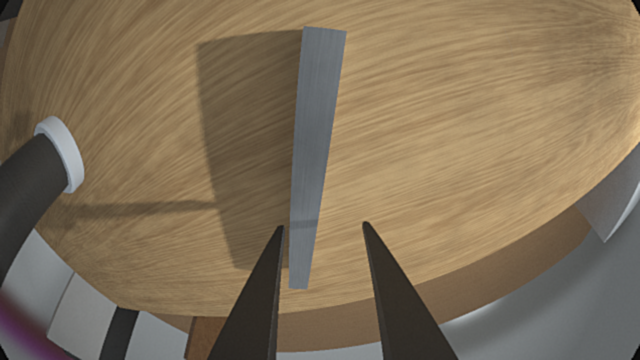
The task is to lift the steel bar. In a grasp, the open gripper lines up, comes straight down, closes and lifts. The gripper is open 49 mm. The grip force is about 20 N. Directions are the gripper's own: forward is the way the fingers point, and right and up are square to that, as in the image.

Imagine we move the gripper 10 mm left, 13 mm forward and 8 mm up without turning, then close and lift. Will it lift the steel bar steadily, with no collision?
Yes.

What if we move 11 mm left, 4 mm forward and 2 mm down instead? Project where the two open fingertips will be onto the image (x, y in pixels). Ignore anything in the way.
(269, 225) and (343, 222)
